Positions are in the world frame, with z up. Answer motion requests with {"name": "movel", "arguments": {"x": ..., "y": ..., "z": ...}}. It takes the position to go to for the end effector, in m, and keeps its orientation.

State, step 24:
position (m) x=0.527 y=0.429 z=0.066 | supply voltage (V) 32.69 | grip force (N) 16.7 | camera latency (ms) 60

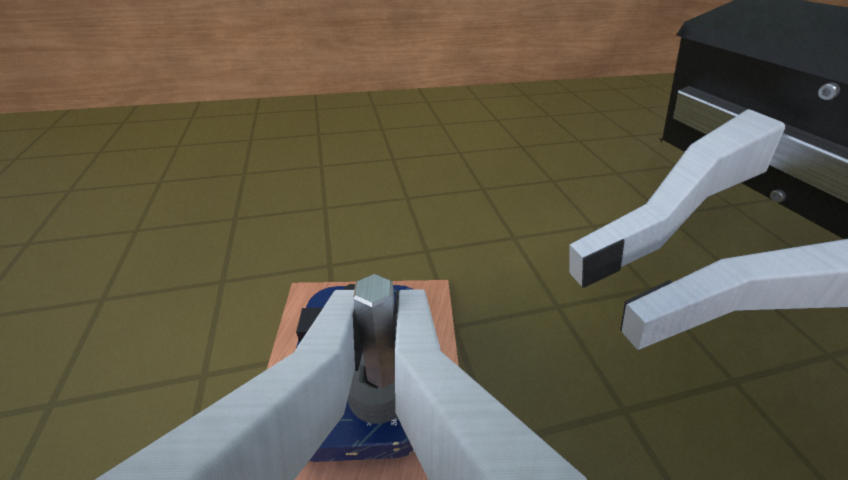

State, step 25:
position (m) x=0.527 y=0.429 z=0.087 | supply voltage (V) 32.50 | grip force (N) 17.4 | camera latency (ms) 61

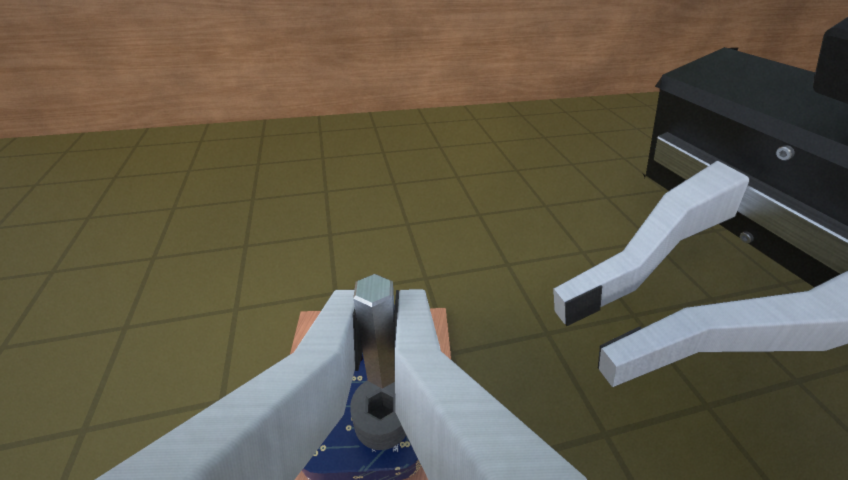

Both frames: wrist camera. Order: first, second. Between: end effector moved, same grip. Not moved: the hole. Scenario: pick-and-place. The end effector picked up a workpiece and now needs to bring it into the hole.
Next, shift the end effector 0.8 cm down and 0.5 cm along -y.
{"name": "movel", "arguments": {"x": 0.527, "y": 0.424, "z": 0.079}}
